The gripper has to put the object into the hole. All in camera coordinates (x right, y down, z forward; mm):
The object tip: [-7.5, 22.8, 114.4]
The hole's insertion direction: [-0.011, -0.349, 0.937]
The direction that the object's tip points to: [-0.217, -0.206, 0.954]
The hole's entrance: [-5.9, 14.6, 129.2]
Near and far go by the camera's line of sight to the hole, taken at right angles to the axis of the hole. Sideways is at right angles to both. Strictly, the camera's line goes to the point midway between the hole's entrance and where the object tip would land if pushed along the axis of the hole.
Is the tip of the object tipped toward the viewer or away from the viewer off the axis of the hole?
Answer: away

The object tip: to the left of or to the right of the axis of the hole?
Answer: left

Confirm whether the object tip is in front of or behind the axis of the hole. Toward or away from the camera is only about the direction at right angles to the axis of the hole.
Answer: behind

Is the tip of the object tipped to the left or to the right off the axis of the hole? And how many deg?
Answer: 11° left
